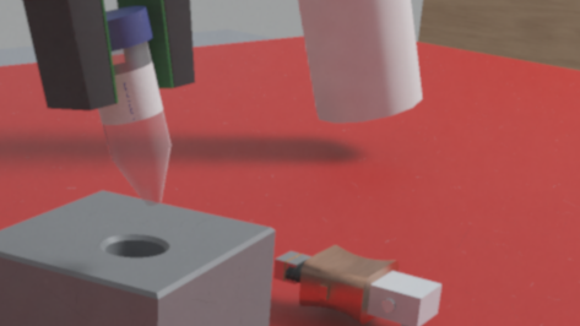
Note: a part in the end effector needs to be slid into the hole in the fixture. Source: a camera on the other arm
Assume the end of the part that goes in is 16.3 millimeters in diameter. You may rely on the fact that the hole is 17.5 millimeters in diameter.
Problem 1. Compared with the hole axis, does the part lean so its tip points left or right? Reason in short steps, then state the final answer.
Tip at (153, 203)
30 mm back along its center line: (126, 94)
If it were straight, that would be at (155, 91)
The difference has a component of 28.5 px left
At about 3.88 px/mm, that's 28.5 / 3.88 = 7.3 mm
Its tail end leans asin(7.3 / 30) = 14° that way, so its tip points right
Answer: Right

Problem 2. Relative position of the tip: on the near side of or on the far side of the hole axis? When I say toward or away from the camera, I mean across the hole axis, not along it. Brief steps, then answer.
Tip at (153, 203), hole at (135, 245)
Gap along the axis ≈ 17.1 mm
Pushed straight in, it lands at (153, 262)
Its miss has a component of 16.1 px to the near side
Scale that way ≈ 1.22 px/mm
Offset = 16.1 / 1.22 = 13.2 mm
Answer: Near side
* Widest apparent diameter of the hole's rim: 60 px
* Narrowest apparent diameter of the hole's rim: 20 px
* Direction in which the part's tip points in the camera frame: [0.19, 0.88, 0.44]
